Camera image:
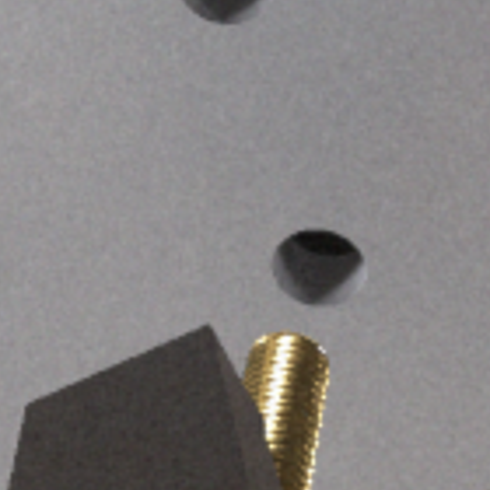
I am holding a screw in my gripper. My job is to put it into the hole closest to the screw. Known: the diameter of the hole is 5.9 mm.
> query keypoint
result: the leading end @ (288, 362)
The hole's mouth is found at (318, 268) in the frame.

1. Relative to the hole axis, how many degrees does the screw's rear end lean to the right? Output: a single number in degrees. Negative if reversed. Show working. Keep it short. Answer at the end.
Leading end at (288, 362)
10 mm back along its center line: (266, 474)
If it were straight, that would be at (266, 474)
The difference has a component of 0.0 px to the left
At about 18.46 px/mm, that's 0.0 / 18.46 = 0.0 mm
Its rear end leans asin(0.0 / 10) = 0° that way
Final answer: 0
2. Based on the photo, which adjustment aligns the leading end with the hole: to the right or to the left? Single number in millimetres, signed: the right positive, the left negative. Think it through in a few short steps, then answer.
Leading end at (288, 362), hole at (318, 268)
Gap along the axis ≈ 9.4 mm
Pushed straight in, it lands at (307, 271)
Its miss has a component of 10.9 px to the left
Scale that way ≈ 16.11 px/mm
Offset = 10.9 / 16.11 = 0.7 mm
Final answer: 0.7
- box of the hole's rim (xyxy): [272, 229, 365, 306]
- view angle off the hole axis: 35 degrees
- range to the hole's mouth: 11.9 cm
